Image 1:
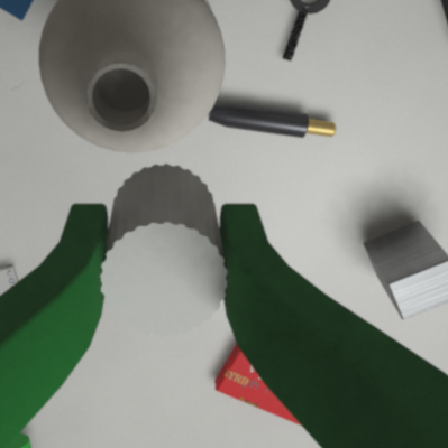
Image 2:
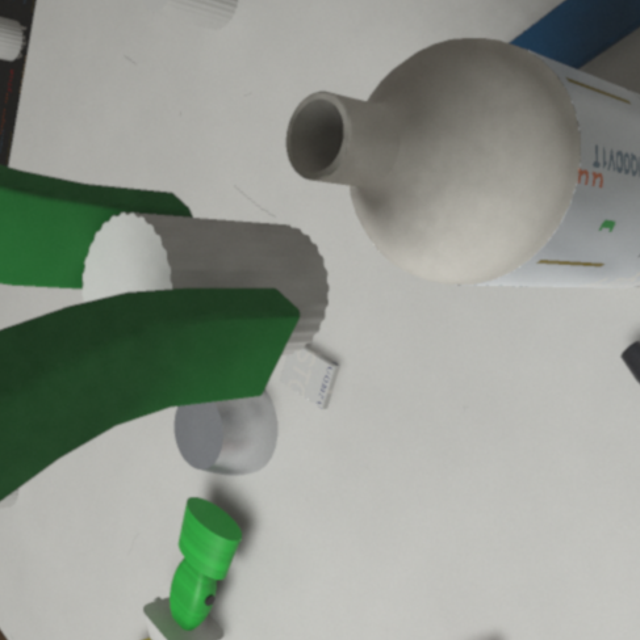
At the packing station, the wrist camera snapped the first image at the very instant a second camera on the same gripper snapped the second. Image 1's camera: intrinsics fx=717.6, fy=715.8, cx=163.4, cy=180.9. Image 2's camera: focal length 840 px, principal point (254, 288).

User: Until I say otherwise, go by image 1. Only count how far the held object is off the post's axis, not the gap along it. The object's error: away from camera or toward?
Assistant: Away from the camera.

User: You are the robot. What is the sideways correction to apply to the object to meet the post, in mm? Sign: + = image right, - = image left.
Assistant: -12 mm

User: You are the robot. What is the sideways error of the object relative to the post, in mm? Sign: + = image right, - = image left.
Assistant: +12 mm
